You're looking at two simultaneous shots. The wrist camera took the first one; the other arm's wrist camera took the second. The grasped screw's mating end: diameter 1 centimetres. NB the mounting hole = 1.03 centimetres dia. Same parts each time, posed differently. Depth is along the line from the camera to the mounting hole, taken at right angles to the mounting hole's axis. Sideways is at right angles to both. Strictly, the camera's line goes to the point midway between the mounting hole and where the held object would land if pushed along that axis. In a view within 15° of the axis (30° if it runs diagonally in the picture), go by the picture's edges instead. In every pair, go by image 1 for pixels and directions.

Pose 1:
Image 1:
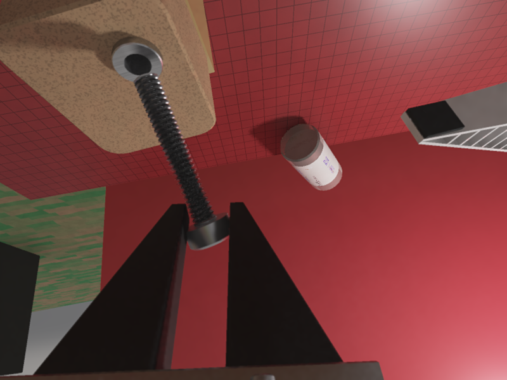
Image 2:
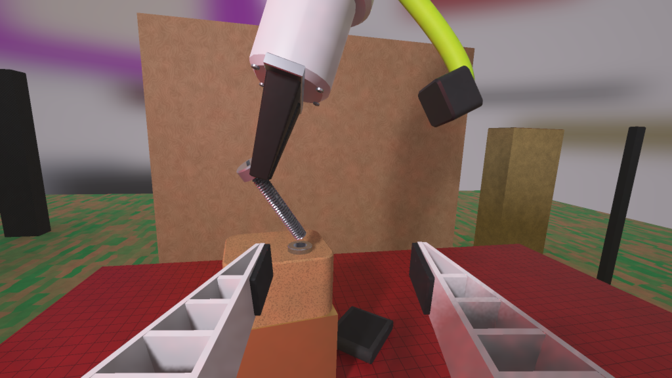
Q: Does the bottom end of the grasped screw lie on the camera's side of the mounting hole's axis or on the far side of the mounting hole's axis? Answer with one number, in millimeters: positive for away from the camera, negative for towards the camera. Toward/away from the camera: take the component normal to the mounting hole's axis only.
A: -1
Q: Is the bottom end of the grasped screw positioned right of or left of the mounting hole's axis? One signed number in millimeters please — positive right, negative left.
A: 3
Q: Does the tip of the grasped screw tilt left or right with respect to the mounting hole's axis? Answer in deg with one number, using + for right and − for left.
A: -22
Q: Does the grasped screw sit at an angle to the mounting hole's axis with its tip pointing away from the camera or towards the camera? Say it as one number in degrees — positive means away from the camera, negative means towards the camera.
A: -27
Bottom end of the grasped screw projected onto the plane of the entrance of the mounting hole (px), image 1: [145, 62]
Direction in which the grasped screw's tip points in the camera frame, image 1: [-0.36, -0.93, -0.10]

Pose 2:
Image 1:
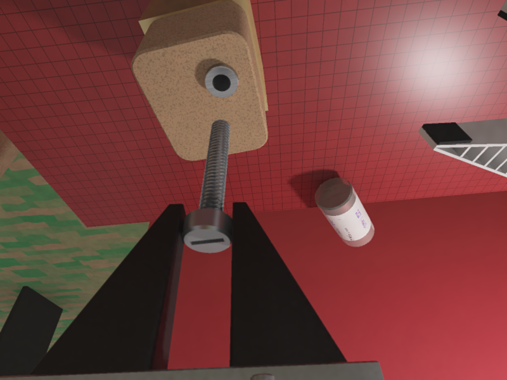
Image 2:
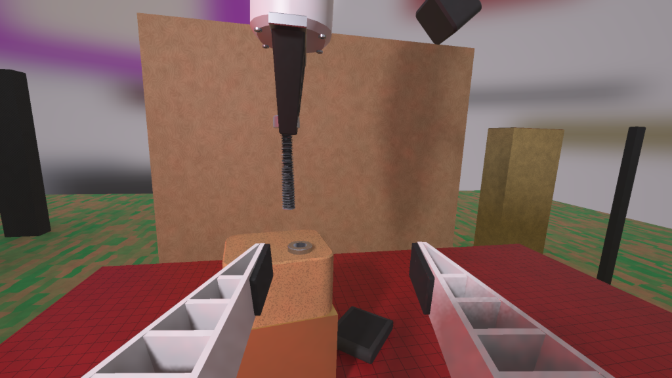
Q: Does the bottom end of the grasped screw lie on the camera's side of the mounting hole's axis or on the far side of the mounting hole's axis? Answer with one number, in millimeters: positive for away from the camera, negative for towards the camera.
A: 9
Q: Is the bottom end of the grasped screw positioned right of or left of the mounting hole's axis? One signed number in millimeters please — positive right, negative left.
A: 1
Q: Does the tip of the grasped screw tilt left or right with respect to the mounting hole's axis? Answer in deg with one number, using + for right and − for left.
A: 2
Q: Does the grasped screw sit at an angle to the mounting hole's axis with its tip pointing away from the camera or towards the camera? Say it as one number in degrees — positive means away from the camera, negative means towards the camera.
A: -2
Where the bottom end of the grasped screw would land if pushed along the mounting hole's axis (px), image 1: [222, 96]
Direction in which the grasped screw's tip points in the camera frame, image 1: [0.01, -0.76, 0.65]

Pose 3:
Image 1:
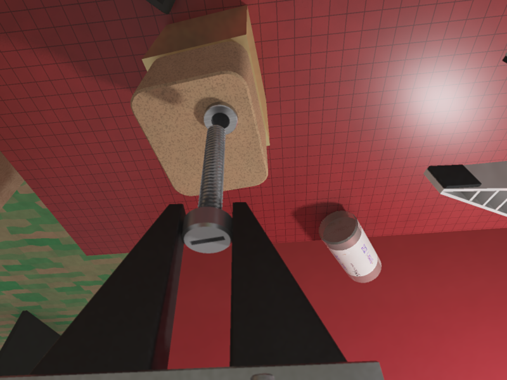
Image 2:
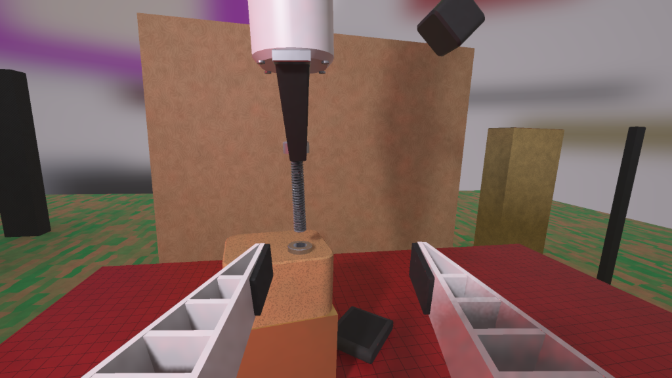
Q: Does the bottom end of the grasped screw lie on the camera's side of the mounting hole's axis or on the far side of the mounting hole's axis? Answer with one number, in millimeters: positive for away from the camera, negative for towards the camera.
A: 0
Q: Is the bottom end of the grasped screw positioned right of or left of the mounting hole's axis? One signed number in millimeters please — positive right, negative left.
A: -1
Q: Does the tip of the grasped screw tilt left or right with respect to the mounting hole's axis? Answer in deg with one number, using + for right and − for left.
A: -2
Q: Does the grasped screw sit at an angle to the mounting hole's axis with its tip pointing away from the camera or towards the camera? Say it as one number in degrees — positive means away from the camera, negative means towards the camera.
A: -3
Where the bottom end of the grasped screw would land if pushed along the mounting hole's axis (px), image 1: [218, 121]
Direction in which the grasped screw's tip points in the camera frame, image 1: [-0.04, -0.72, 0.69]

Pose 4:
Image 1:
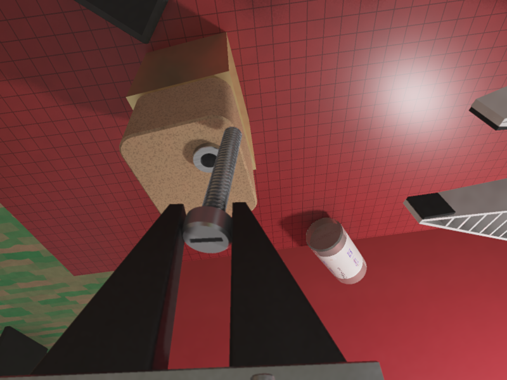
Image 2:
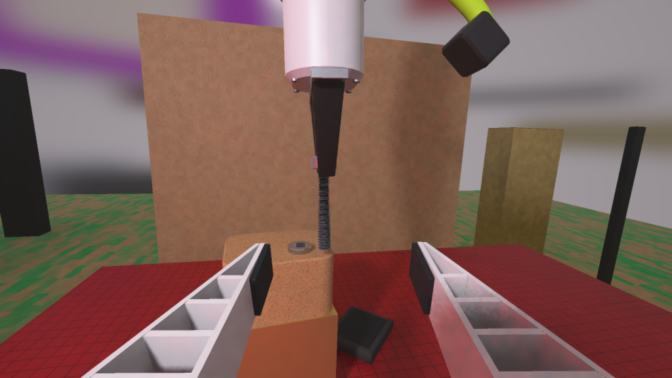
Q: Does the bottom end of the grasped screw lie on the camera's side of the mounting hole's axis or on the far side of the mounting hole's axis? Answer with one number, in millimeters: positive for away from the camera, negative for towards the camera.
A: -19
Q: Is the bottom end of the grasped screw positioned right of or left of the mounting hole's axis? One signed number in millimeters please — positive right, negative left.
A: 13
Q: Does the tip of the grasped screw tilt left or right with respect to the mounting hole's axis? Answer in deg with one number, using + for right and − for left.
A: 11
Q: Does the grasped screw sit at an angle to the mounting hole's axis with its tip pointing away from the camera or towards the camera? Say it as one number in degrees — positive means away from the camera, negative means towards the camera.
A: -2
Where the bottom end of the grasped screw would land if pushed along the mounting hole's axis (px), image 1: [232, 132]
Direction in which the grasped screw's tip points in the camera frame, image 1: [0.10, -0.70, 0.70]

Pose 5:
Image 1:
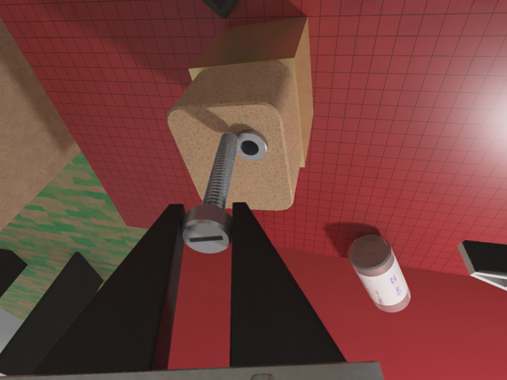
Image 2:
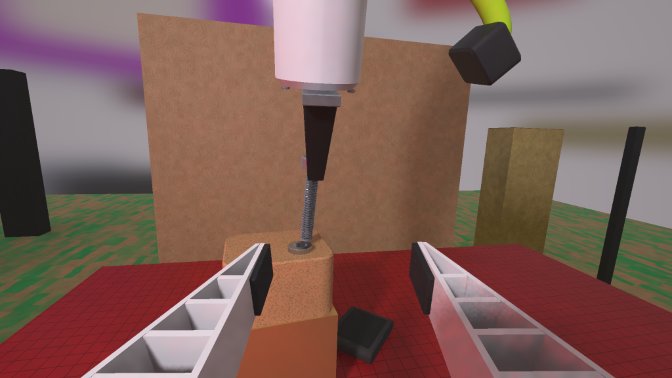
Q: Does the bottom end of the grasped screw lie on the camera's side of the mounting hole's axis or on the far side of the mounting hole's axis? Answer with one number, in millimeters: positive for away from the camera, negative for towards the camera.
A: -1
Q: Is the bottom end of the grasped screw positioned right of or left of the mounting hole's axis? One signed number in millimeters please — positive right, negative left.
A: -12
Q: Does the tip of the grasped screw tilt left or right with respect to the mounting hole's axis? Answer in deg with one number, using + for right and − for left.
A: -7
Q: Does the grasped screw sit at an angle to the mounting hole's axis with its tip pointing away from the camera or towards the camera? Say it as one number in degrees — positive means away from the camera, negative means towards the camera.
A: 7
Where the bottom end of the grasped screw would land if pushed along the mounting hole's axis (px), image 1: [230, 138]
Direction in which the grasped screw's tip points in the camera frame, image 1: [0.07, -0.66, 0.75]
